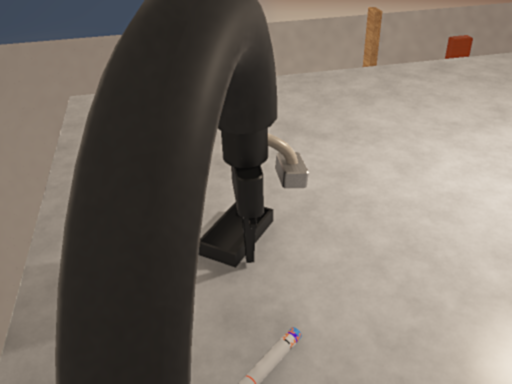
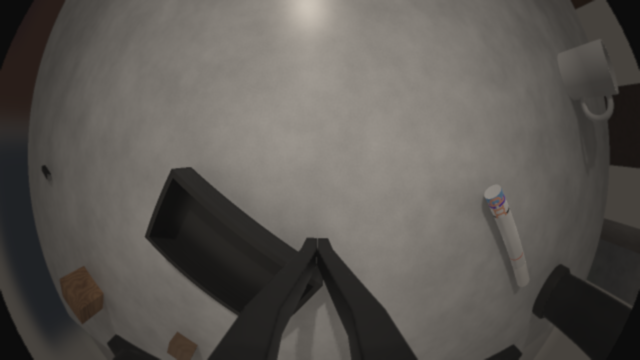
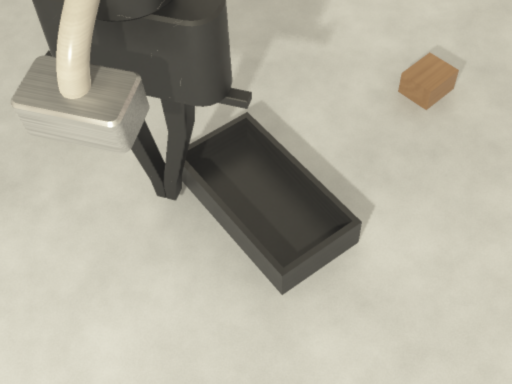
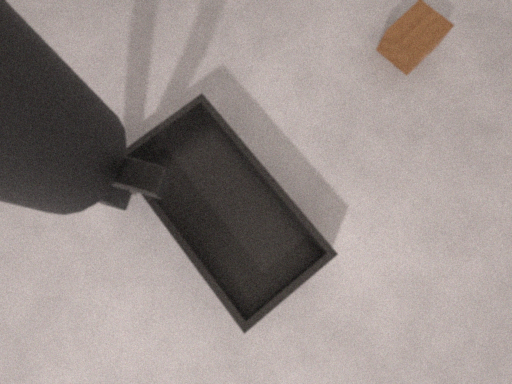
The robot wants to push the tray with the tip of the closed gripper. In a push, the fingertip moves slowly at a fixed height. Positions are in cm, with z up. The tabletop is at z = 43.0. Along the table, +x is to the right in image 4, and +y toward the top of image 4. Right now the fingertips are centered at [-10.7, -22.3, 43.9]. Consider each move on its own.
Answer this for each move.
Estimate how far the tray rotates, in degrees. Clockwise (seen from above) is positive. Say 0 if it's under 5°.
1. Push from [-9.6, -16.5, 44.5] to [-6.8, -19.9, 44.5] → 0
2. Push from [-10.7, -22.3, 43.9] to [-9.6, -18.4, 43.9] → 19
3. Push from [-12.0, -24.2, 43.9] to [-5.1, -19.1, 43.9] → 43
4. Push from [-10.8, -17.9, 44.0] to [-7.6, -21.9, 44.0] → -12
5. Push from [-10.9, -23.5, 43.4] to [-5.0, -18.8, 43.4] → 46
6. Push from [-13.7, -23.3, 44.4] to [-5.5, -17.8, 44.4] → 43
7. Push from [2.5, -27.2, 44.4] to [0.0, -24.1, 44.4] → -12
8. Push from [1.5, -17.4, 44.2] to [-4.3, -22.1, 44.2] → -19
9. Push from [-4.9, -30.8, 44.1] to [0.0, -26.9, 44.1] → -29
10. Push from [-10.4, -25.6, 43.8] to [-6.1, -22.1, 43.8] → 20
